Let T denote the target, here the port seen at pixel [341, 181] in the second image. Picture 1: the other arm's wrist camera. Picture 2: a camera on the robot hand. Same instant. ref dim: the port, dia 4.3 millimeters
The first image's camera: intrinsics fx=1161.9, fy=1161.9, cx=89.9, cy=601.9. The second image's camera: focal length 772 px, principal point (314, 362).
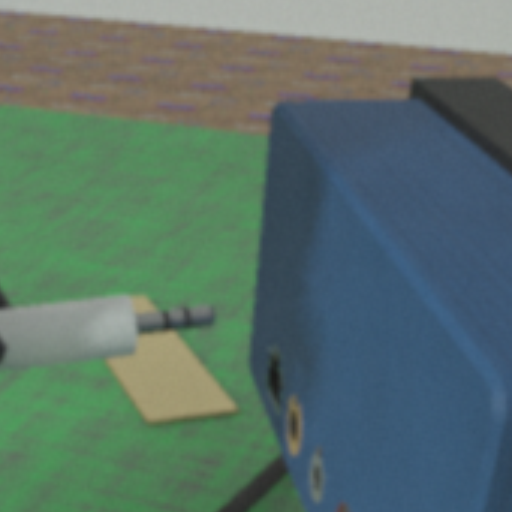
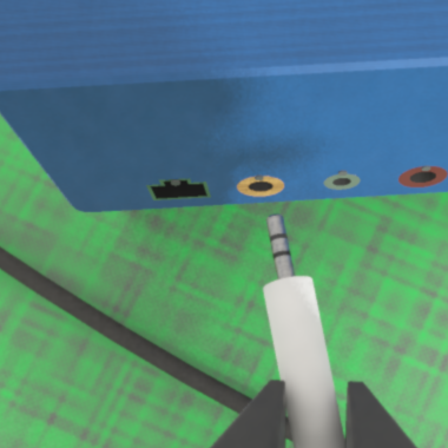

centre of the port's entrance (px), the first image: (317, 477)
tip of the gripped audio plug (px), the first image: (212, 315)
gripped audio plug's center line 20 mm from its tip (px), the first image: (94, 329)
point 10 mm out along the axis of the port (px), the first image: (257, 479)
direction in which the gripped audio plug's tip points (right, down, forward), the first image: [0.98, -0.15, 0.13]
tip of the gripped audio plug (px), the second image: (274, 216)
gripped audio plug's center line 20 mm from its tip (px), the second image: (293, 314)
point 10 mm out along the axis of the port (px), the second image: (344, 222)
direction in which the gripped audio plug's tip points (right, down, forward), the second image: [-0.20, -0.97, 0.15]
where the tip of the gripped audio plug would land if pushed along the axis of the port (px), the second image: (269, 137)
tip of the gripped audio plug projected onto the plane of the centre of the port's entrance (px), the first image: (313, 313)
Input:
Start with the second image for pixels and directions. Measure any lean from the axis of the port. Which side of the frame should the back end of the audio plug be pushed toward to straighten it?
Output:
Left
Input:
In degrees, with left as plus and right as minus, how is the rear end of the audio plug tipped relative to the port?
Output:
-8°
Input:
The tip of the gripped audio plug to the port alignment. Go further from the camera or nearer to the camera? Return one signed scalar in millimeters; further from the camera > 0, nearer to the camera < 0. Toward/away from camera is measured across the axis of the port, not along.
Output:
22.9
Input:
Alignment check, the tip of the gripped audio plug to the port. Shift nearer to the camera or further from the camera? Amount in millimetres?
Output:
22.9 mm further
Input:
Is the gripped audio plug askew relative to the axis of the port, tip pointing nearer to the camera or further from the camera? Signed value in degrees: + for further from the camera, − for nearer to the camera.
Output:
-3
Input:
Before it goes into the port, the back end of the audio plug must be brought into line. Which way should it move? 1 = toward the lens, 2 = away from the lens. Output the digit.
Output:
1
